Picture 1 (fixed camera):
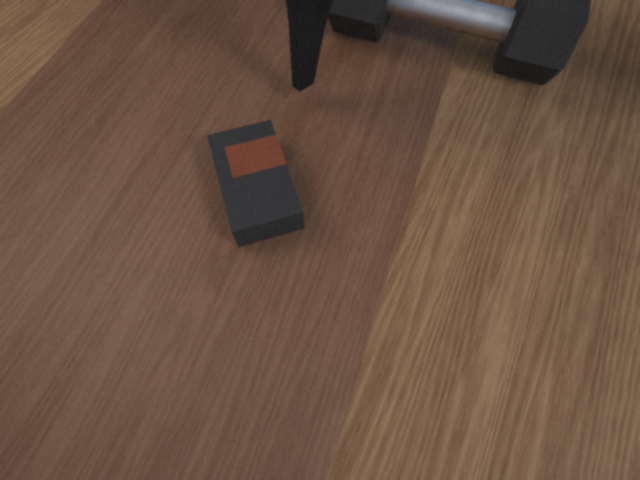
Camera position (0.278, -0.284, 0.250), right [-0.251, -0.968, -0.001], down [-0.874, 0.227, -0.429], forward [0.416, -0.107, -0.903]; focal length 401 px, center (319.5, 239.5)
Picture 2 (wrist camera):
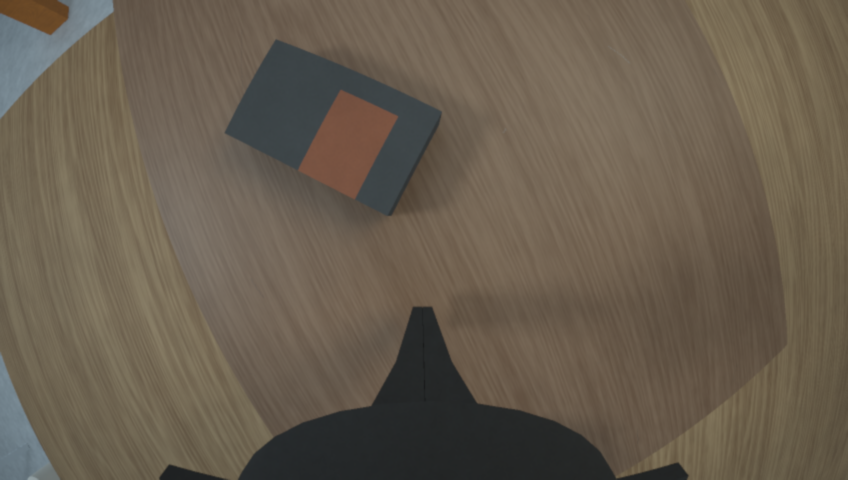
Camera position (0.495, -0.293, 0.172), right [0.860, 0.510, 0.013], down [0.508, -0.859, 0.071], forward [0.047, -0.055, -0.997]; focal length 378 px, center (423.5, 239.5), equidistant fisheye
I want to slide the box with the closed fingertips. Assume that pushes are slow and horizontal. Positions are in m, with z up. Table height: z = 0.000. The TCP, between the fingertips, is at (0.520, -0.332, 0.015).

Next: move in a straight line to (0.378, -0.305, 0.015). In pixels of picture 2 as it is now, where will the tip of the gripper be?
(197, 114)

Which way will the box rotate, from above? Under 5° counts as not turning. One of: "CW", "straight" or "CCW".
straight
